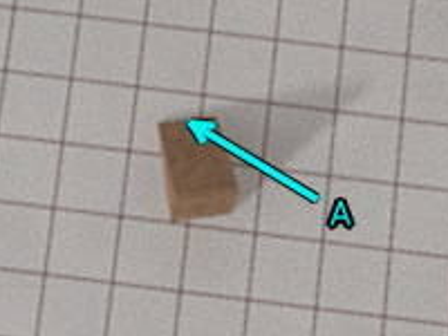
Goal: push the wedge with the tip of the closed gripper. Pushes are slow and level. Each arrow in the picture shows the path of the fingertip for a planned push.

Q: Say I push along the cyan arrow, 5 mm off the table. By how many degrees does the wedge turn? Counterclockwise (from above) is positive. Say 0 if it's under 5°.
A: 40
